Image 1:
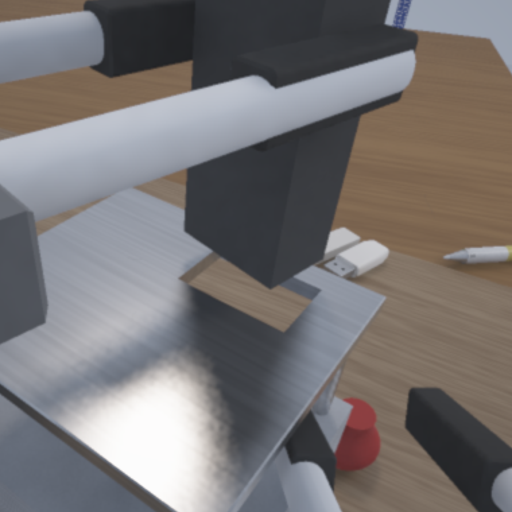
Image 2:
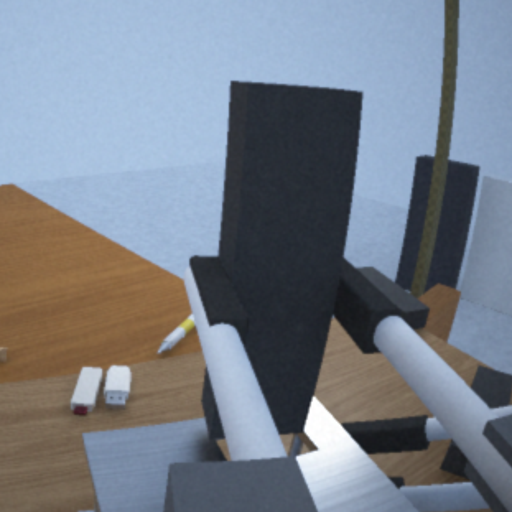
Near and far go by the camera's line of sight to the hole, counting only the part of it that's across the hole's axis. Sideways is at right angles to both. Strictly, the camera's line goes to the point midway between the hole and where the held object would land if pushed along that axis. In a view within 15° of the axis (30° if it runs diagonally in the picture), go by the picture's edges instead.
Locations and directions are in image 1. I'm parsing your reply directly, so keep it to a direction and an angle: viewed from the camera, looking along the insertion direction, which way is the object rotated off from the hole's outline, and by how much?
clockwise 12°
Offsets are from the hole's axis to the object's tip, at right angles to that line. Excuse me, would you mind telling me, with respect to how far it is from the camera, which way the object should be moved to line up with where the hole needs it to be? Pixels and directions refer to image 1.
Nearer the camera
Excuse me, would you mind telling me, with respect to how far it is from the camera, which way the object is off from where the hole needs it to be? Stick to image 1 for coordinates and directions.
Too far from the camera
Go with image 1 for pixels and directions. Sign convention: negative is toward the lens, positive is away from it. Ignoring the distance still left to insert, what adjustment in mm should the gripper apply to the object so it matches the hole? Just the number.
-6.8
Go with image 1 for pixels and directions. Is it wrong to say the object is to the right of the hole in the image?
Yes
